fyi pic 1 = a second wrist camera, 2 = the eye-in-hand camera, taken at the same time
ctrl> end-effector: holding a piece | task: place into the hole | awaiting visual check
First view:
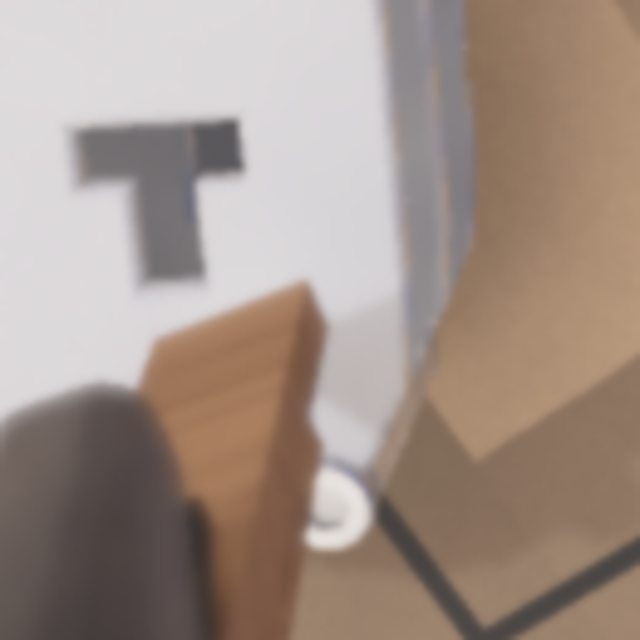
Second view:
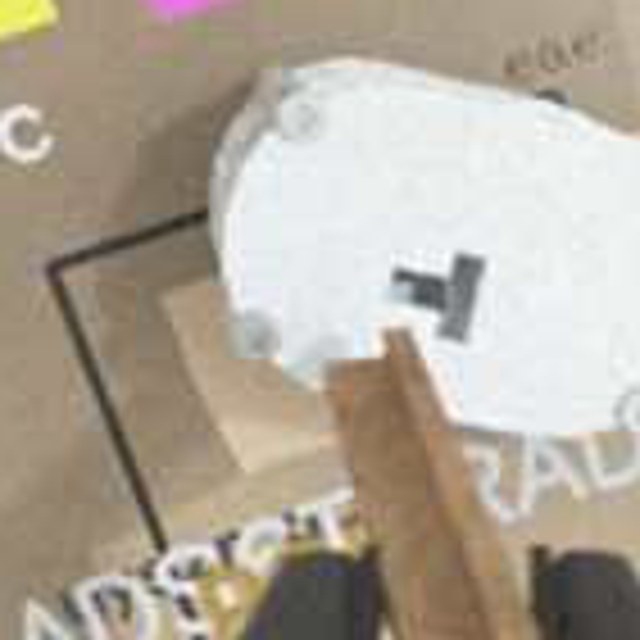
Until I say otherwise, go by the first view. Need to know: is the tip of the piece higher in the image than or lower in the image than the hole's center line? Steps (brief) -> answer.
Leading end at (264, 381), hole at (163, 208)
Gap along the axis ≈ 10.4 mm
Pushed straight in, it lands at (299, 321)
Its miss has a component of 103.6 px down in the image
Scale that way ≈ 16.88 px/mm
Offset = 103.6 / 16.88 = 6.1 mm
So: Lower

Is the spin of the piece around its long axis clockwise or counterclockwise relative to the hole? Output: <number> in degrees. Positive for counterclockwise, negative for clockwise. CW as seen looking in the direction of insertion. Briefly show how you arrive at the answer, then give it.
Across its leading end, its midline runs from (187, 411) to (341, 351)
Matched to the hole, that would run from (181, 388) to (347, 375)
So it's rolled about 18° counterclockwise
So: +18

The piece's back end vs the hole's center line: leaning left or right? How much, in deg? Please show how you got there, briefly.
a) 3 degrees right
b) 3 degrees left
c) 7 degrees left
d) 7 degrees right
Leading end at (264, 381)
20 mm back along its center line: (233, 507)
If it were straight, that would be at (185, 517)
The difference has a component of 47.2 px right
At about 20.26 px/mm, that's 47.2 / 20.26 = 2.3 mm
Its back end leans asin(2.3 / 20) = 7° that way, so its leading end points left
So: d
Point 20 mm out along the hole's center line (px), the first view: (78, 319)
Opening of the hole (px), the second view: (433, 295)
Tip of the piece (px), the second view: (368, 370)
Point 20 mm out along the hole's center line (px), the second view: (468, 339)
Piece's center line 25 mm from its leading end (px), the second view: (403, 474)
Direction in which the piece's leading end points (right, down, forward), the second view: [-0.17, -0.44, 0.88]
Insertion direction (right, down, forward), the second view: [-0.18, -0.33, 0.93]
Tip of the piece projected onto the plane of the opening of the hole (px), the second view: (355, 346)
